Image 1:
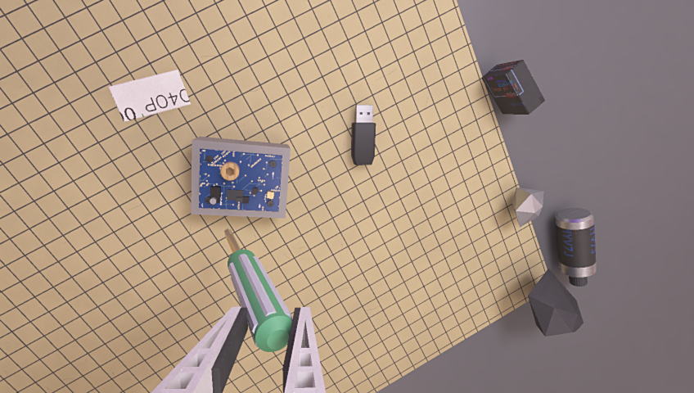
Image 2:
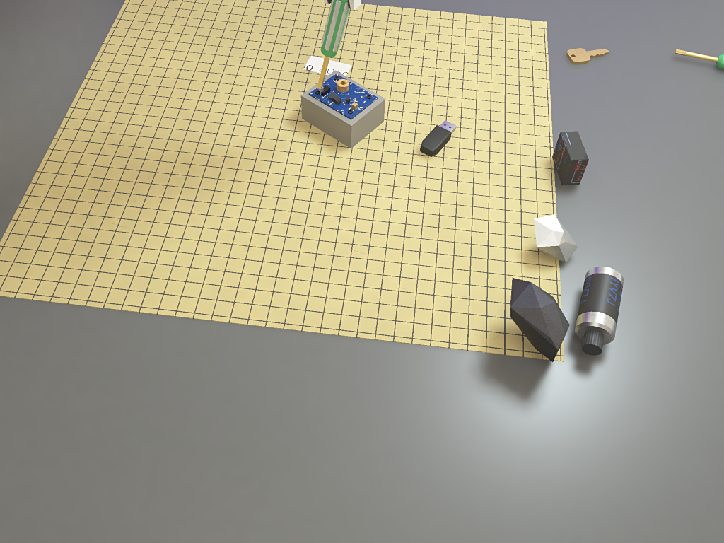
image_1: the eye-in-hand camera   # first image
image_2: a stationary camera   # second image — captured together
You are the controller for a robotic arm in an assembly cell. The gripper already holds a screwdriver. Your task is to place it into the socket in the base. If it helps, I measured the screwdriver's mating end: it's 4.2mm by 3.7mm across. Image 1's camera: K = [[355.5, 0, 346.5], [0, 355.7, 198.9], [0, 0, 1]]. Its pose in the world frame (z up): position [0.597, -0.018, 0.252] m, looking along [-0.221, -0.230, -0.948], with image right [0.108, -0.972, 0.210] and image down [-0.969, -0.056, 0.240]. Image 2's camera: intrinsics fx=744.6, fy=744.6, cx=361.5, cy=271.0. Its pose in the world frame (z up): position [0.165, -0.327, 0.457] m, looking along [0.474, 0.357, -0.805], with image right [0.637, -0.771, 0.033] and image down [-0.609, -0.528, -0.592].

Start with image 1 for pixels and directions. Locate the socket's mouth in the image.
(229, 171)

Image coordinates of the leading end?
(227, 231)

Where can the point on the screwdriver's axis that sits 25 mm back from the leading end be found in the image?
(235, 247)

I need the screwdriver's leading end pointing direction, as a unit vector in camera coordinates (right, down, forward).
[-0.44, -0.25, 0.86]

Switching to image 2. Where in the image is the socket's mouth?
(342, 82)

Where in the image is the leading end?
(319, 87)

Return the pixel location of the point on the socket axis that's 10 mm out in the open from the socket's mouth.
(343, 73)

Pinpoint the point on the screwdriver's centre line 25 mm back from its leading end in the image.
(324, 66)

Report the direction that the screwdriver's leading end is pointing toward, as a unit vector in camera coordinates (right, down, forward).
[-0.22, 0.44, 0.87]

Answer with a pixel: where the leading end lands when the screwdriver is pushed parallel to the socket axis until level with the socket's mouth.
(319, 101)

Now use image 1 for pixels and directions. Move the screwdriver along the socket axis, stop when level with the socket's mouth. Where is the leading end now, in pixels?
(230, 223)

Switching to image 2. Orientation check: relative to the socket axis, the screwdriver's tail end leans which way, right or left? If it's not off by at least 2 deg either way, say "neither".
right

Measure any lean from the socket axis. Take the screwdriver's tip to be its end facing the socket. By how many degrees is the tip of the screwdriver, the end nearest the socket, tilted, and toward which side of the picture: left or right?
11° to the left

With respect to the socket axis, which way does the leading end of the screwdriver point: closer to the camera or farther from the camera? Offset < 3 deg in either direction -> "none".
farther

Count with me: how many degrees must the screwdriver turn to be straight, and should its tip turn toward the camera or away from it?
10 degrees, toward the camera.

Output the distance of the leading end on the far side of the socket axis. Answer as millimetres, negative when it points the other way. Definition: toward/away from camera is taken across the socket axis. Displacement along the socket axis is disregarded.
-25.1

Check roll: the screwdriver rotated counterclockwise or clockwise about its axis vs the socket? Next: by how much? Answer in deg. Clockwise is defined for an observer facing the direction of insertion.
Can't tell exactly from this view: somewhere between 23 deg clockwise and 9 deg counterclockwise. A closer look or another angle would help.
